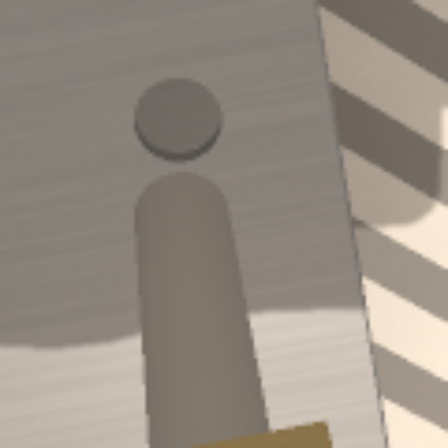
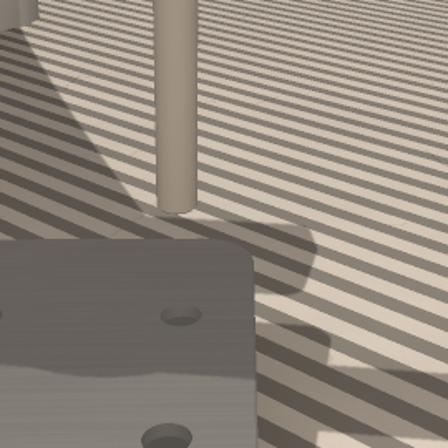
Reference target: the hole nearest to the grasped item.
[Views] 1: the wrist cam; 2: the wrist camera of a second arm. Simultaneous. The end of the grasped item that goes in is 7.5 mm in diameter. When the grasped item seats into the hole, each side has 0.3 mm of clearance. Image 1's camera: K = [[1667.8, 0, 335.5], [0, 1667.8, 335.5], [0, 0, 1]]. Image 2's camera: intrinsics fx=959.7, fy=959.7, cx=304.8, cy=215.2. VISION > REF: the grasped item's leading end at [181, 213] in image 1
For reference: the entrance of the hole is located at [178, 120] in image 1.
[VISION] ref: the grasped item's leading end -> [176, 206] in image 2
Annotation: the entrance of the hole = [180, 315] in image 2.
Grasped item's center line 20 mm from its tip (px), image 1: [195, 328]
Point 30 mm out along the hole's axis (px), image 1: [182, 244]
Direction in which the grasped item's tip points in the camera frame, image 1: [-0.13, -0.46, 0.88]
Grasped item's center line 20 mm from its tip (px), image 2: [176, 104]
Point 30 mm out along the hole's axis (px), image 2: [175, 173]
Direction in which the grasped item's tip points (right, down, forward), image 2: [-0.05, 0.89, 0.45]
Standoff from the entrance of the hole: 23.4 mm
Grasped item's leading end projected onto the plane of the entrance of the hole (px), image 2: [180, 315]
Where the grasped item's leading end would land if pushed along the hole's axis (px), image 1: [178, 121]
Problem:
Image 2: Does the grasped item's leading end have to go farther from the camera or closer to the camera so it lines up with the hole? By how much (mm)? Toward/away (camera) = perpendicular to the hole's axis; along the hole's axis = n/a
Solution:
0.1 mm farther
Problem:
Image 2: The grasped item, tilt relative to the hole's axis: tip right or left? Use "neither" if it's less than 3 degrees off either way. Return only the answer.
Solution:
neither
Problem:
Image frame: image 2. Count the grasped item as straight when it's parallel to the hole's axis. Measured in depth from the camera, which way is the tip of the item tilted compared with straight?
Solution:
Away from the camera
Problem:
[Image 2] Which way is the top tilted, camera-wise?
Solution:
Toward the camera.
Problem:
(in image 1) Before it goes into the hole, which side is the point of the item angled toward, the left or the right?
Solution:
It's angled toward the left.
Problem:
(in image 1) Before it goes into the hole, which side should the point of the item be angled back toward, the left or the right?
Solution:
It should be angled back toward the right.
